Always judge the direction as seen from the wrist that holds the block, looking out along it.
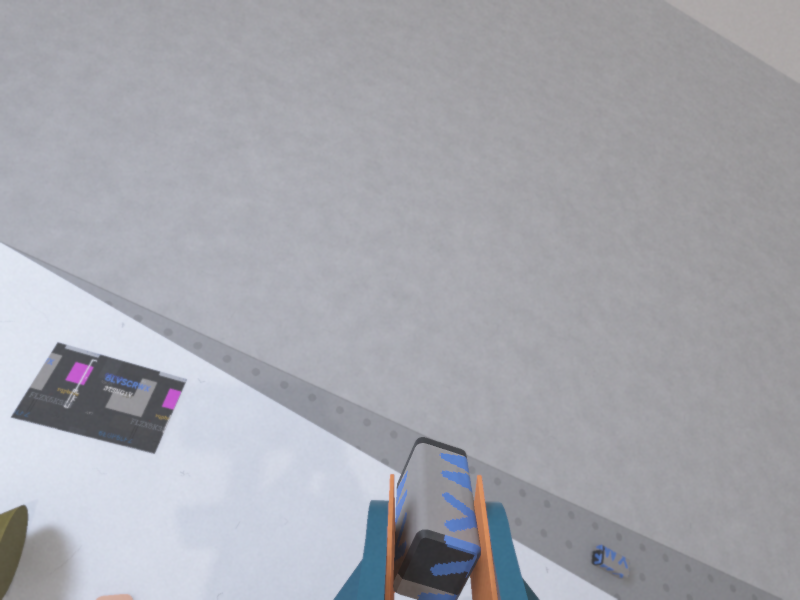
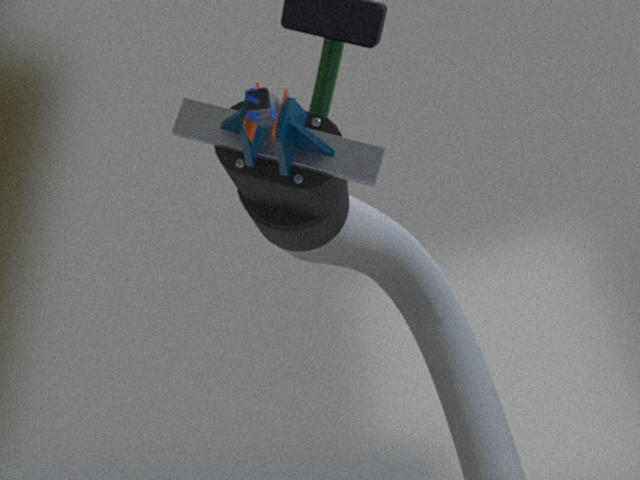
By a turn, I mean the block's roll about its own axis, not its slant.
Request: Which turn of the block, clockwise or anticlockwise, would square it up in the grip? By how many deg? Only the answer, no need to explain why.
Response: anticlockwise, 19.8 degrees
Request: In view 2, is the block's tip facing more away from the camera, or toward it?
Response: toward
